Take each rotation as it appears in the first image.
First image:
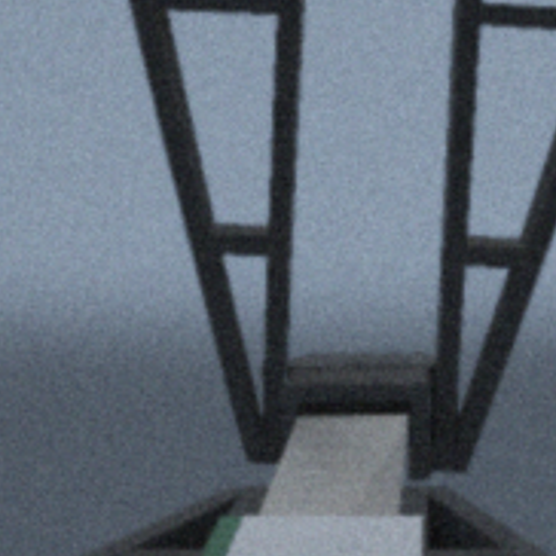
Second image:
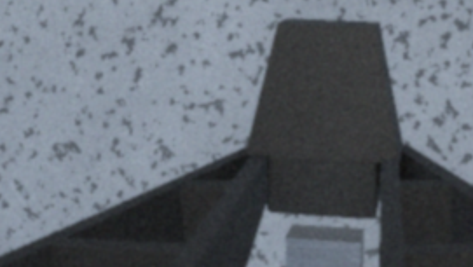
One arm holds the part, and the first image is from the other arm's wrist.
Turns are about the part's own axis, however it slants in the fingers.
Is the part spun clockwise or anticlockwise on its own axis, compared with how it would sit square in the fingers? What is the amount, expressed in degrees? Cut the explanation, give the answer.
anticlockwise, 4°
